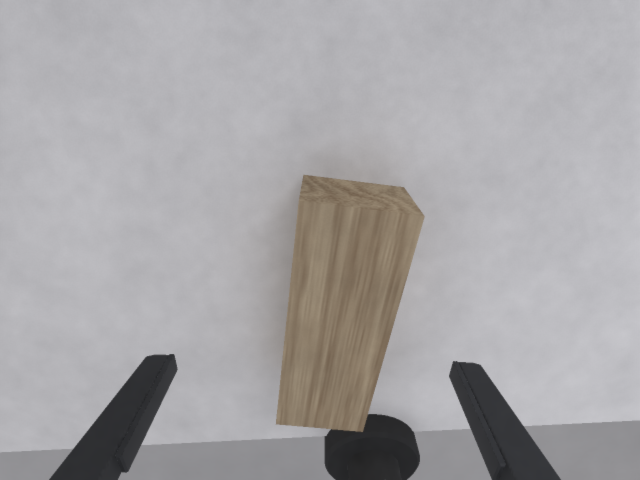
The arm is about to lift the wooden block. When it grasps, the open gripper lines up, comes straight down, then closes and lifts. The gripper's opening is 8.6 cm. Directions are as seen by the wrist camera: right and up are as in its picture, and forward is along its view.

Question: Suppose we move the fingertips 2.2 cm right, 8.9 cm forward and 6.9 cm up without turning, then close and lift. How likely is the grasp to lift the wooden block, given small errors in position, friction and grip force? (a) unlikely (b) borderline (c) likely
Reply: b
